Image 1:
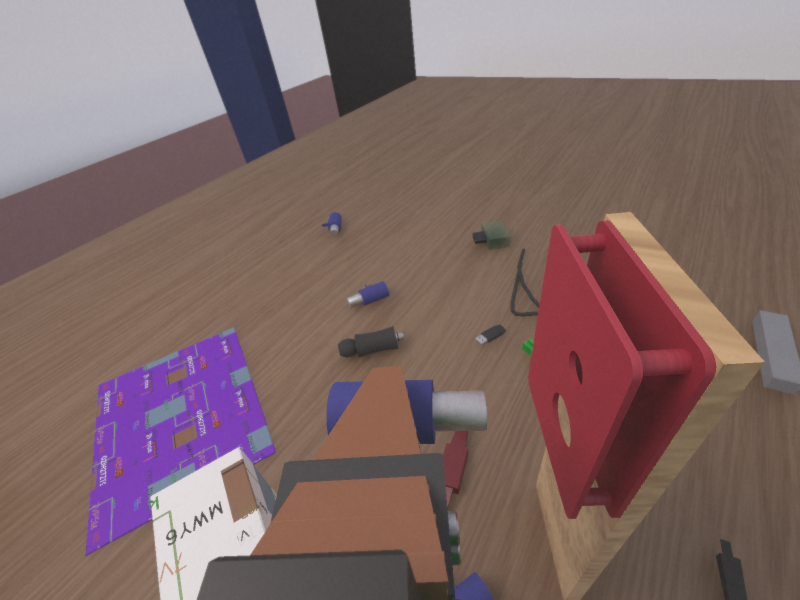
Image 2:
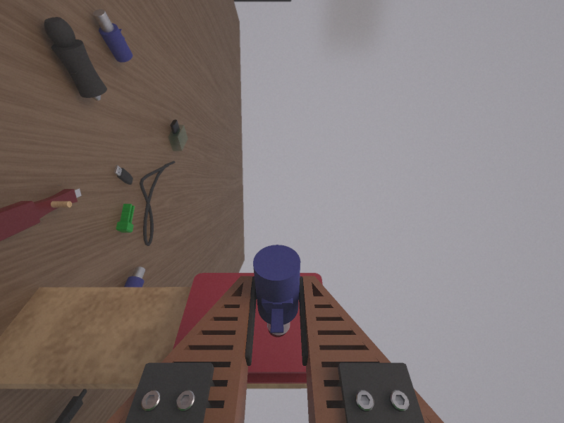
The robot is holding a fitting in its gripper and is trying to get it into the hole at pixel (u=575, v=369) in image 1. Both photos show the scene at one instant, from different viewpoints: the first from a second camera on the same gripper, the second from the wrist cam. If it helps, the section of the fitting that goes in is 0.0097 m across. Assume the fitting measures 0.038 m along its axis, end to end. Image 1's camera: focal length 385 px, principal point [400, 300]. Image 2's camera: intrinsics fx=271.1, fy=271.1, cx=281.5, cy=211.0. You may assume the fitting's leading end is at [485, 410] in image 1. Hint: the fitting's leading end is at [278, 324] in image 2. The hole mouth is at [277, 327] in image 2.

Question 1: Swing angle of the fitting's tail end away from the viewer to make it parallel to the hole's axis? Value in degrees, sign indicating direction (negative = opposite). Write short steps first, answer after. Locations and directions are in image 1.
Tip at [485, 410]
30 mm back along its center line: [366, 412]
If it were straight, that would be at [366, 416]
The difference has a component of 0.7 px away from the viewer
At about 0.77 px/mm, that's 0.7 / 0.77 = 0.9 mm
Its tail end leans asin(0.9 / 30) = 2° that way, so its tip points toward the viewer
So: -2
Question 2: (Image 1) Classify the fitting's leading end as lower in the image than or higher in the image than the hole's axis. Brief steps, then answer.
Tip at [485, 410], hole at [575, 369]
Gap along the axis ≈ 25.4 mm
Pushed straight in, it lands at [591, 405]
Its miss has a component of 36.5 px toward the bottom of the picture
Scale that way ≈ 4.08 px/mm
Offset = 36.5 / 4.08 = 8.9 mm
So: Lower
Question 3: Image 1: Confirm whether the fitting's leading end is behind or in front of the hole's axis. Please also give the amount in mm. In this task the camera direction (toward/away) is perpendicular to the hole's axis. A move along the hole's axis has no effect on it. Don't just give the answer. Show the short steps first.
Image 1: tip at [485, 410], hole at [575, 369]
Image 2: tip at [278, 324], hole at [277, 327]
Let g be the gap along the axis, d the offset away from image 1's camera, and s the offset downward in image 1
s ≈ 9.0 mm
In image 1 it looks 21.7 mm out along the axis: 0.95 g + 0.31 d - 0.01 s = 21.7
In image 2 it looks 0.4 mm across the axis (right is positive): -0.8 d - 0.6 s = 0.4
Solving: g = 25.3 mm, d = -7.2 mm
So: In front, 7.2 mm
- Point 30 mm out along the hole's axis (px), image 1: [461, 376]
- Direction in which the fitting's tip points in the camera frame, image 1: [0.99, -0.05, -0.13]
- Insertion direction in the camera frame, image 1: [0.99, -0.08, -0.09]
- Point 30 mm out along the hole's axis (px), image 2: [276, 293]
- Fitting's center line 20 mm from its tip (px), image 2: [277, 295]
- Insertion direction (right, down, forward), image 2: [0.00, 0.77, 0.64]
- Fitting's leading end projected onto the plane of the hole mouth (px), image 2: [279, 351]
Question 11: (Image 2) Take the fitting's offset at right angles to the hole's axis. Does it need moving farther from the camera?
Yes.
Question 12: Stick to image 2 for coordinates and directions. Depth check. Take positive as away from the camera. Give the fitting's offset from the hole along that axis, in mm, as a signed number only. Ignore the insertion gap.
-11.6
